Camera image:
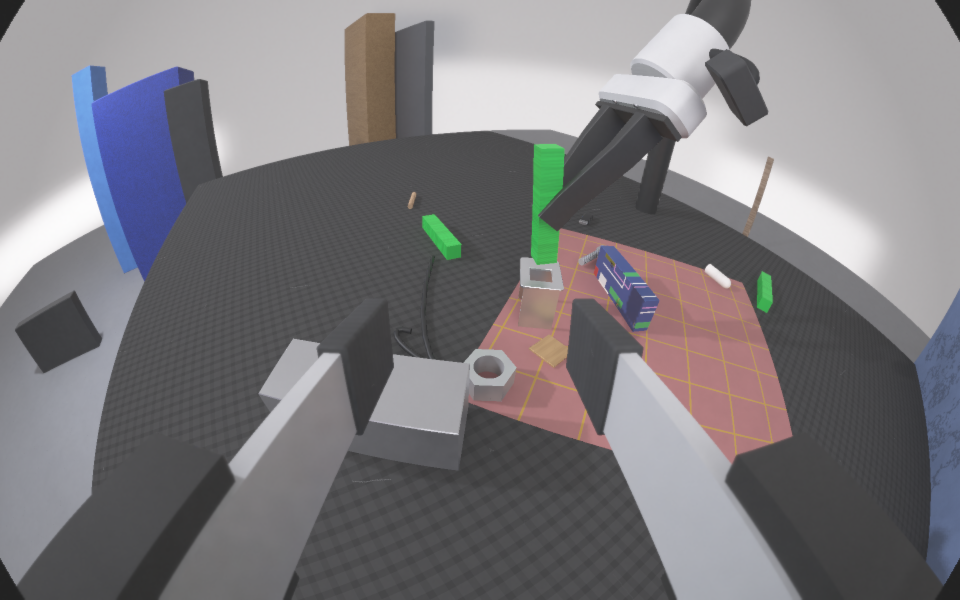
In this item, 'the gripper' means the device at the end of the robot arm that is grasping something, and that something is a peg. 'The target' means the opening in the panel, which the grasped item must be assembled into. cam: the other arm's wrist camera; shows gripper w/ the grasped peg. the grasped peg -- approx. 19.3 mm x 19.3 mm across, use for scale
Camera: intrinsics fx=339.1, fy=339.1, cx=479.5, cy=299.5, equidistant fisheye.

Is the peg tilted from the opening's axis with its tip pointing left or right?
Right
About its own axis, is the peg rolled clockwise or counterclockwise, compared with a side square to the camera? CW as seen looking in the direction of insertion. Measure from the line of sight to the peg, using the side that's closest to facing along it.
Counterclockwise
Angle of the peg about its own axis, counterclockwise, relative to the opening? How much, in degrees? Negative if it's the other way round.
14
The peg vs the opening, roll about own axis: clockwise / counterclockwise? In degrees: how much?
Counterclockwise, 14°
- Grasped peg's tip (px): (543, 258)
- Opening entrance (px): (541, 274)
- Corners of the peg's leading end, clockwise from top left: (530, 254), (550, 253), (556, 262), (536, 265)
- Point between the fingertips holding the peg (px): (543, 218)
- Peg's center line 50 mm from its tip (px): (546, 208)
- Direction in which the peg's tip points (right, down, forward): [0.04, 0.80, 0.60]
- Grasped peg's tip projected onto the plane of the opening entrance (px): (540, 274)
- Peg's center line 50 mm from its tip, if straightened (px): (551, 209)
